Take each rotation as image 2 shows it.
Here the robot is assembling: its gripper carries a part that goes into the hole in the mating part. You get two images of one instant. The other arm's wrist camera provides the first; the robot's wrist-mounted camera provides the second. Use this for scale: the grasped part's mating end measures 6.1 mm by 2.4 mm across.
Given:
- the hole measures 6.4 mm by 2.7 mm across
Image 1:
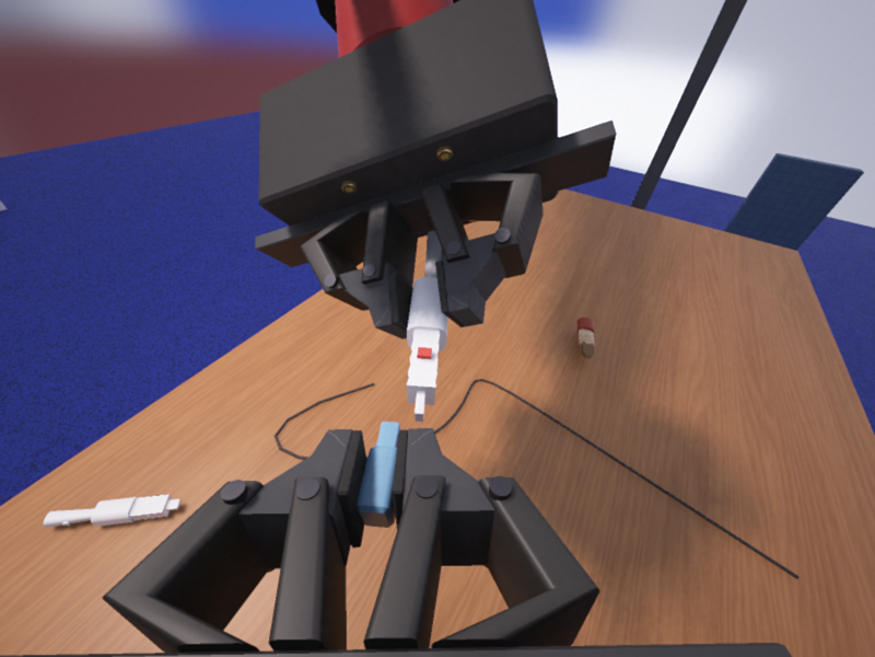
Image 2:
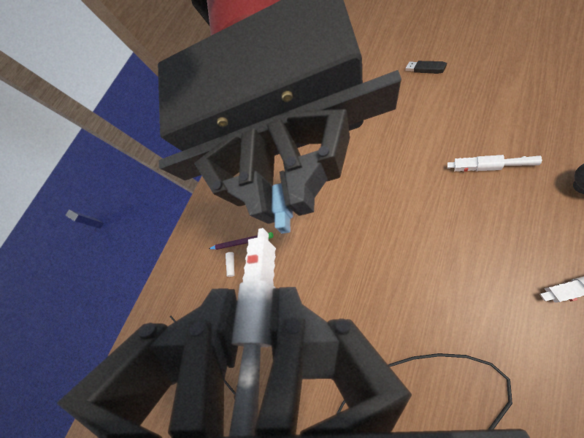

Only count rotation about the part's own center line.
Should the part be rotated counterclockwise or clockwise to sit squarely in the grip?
Clockwise
